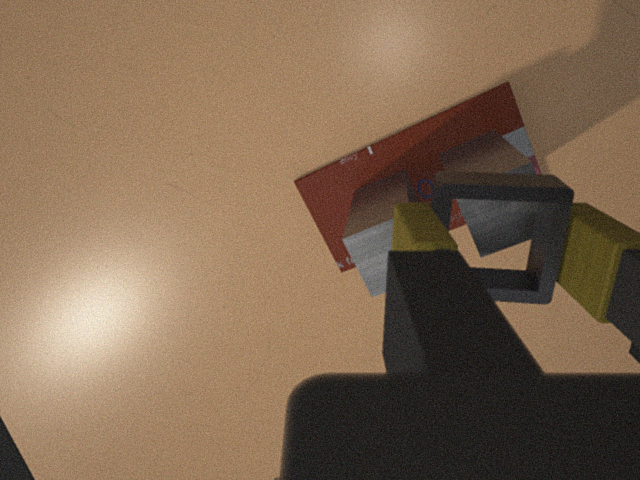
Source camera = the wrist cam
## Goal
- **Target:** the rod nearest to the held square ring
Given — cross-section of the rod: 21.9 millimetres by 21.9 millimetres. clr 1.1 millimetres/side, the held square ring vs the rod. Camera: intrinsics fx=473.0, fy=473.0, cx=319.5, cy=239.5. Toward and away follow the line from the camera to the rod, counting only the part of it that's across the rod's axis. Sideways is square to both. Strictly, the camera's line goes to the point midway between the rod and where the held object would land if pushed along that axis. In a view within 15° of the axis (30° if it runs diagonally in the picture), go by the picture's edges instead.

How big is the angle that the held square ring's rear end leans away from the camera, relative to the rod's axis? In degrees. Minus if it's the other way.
0
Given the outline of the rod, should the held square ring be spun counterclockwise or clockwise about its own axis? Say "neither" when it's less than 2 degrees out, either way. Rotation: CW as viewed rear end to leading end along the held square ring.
Counterclockwise
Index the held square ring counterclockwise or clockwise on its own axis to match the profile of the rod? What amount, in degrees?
Counterclockwise, 27 degrees
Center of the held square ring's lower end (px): (487, 228)
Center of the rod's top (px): (504, 212)
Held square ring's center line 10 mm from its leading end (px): (494, 242)
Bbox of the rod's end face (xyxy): [453, 161, 556, 257]
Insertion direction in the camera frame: [0.14, -0.38, 0.91]
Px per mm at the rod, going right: 3.7
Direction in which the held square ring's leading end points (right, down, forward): [0.14, -0.38, 0.91]
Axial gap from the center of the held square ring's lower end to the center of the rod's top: 6 mm
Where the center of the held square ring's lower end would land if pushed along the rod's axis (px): (483, 220)
